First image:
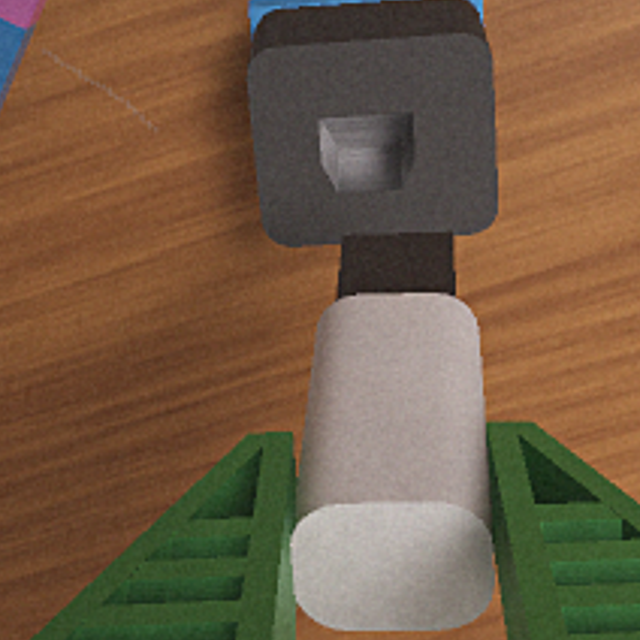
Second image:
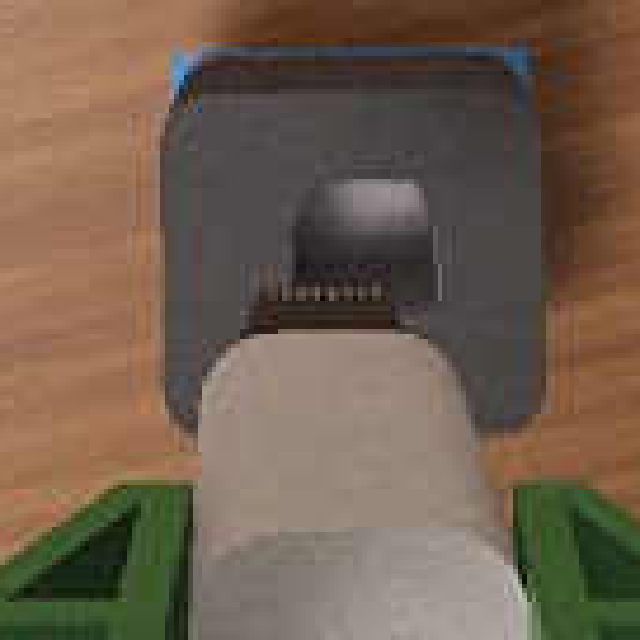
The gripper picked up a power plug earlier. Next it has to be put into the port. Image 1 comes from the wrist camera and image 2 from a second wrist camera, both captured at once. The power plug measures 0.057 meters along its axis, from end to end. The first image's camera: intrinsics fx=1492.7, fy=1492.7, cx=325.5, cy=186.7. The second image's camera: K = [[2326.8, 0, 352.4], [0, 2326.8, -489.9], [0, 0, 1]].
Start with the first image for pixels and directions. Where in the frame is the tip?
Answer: (399, 274)
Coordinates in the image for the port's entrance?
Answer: (368, 153)
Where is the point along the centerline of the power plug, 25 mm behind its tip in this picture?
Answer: (397, 379)
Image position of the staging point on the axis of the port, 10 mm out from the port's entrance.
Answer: (369, 179)
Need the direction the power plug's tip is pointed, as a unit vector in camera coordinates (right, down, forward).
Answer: [0.06, -0.41, 0.91]
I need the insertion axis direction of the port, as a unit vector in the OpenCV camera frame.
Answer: [0.01, -0.38, 0.92]
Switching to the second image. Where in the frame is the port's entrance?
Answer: (364, 247)
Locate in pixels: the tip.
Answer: (323, 362)
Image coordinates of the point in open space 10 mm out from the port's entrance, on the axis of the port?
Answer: (364, 275)
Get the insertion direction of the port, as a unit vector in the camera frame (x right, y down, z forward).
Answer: [0.00, 0.06, 1.00]
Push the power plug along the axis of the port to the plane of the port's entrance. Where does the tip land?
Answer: (329, 235)
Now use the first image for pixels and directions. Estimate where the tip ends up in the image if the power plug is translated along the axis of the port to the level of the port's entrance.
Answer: (390, 159)
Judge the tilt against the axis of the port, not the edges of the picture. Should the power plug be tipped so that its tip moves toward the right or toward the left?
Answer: Its tip should move toward the left.
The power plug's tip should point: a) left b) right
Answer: a
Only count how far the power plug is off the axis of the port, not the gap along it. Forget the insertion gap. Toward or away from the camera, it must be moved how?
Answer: Toward the camera
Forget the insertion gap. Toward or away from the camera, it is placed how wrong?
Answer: Too far away from the camera
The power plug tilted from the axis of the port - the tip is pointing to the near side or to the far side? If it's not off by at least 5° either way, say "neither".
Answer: neither
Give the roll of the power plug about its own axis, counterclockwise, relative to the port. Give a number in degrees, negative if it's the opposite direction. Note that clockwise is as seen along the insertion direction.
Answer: -1.1
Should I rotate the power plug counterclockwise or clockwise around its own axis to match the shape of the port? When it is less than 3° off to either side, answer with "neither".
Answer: neither
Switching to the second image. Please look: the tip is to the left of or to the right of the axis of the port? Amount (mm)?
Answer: 3 mm left
